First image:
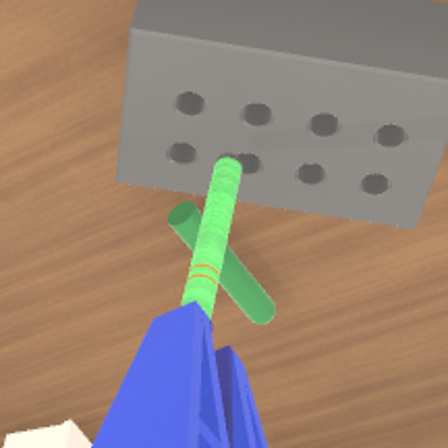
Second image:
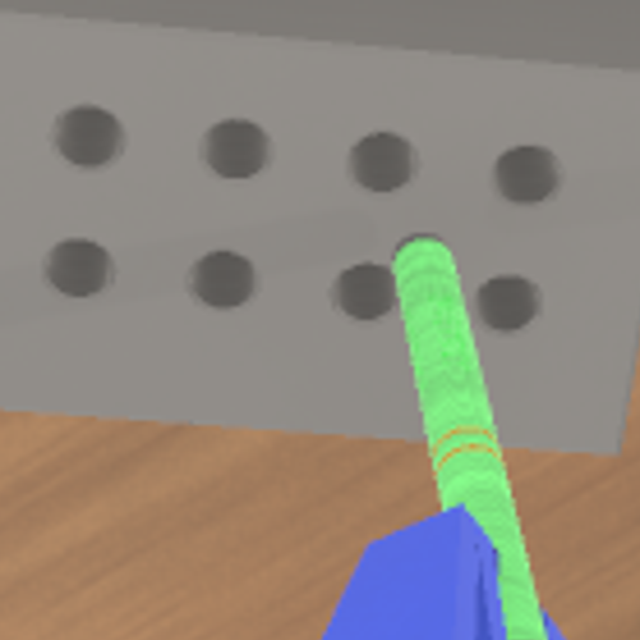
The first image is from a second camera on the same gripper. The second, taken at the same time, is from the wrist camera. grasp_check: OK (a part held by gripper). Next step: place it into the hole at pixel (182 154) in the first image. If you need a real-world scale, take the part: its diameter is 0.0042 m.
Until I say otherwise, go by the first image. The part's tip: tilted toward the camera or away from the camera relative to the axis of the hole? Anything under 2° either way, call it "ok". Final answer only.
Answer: Away
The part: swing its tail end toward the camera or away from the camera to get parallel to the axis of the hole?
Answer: Away
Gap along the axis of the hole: 5.3 mm
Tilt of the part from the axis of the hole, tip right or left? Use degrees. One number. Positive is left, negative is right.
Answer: -3.8
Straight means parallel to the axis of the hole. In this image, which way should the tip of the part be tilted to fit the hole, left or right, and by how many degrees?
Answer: Left, 3.8 degrees
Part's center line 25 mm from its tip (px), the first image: (203,277)
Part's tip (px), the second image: (421,258)
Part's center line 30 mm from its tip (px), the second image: (478,507)
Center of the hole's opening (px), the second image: (526,177)
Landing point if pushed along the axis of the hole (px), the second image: (418,226)
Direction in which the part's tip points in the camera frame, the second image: [-0.14, -0.46, 0.87]
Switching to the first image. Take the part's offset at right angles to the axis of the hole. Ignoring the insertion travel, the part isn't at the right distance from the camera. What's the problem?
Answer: It's too close to the camera.
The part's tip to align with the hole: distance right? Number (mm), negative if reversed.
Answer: -7.4
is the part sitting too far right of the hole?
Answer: yes
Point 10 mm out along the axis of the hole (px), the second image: (540,236)
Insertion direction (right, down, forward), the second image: [-0.08, -0.40, 0.91]
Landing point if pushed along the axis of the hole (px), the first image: (231,140)
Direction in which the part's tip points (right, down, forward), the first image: [0.15, -0.60, 0.78]
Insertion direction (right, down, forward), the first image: [0.09, -0.66, 0.74]
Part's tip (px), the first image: (229,164)
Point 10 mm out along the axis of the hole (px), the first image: (175,198)
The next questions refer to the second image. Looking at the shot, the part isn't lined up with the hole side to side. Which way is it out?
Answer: Left
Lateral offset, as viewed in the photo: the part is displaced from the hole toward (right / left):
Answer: Left
